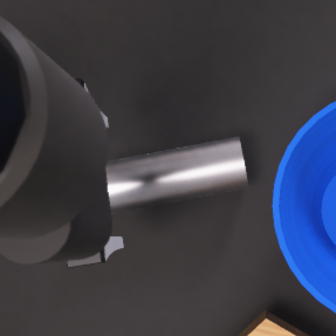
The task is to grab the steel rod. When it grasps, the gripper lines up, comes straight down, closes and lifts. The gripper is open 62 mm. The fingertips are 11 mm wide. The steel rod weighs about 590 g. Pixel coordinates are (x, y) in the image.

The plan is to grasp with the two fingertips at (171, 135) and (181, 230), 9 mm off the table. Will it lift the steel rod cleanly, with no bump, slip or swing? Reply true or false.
true
